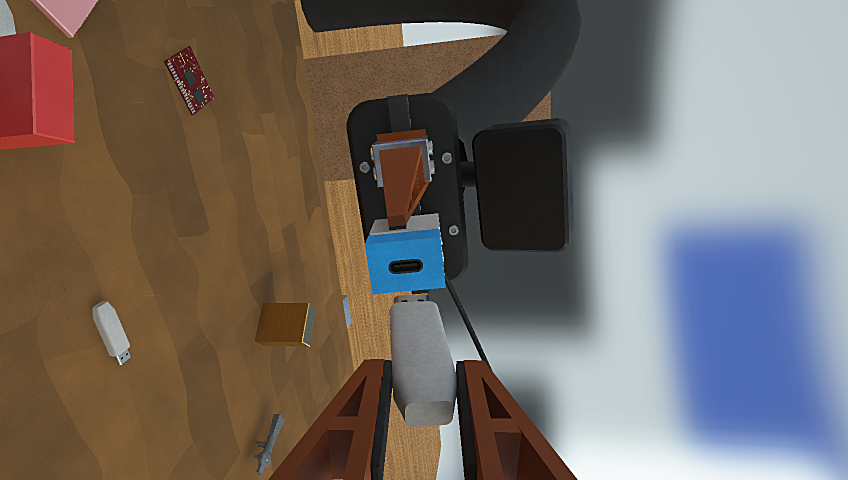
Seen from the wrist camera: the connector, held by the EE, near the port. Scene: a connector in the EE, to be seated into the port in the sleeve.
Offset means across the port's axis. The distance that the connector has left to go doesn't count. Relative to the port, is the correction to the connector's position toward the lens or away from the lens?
Away from the lens
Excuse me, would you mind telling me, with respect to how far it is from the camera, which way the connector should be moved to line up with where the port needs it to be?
Farther from the camera
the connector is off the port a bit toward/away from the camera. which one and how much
toward, 1.4 mm
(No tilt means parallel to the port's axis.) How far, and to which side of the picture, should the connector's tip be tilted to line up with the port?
5.9° to the right
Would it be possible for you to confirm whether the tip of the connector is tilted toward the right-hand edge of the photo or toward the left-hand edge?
It is tilted toward the left-hand edge.
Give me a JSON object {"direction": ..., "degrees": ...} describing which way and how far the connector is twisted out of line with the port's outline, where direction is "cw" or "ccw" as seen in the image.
{"direction": "cw", "degrees": 6.4}
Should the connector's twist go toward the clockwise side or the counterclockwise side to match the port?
counterclockwise
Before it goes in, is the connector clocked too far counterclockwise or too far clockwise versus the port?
clockwise
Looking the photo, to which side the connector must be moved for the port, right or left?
Left
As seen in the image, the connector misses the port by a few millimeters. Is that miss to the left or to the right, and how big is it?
To the right, 2.3 mm
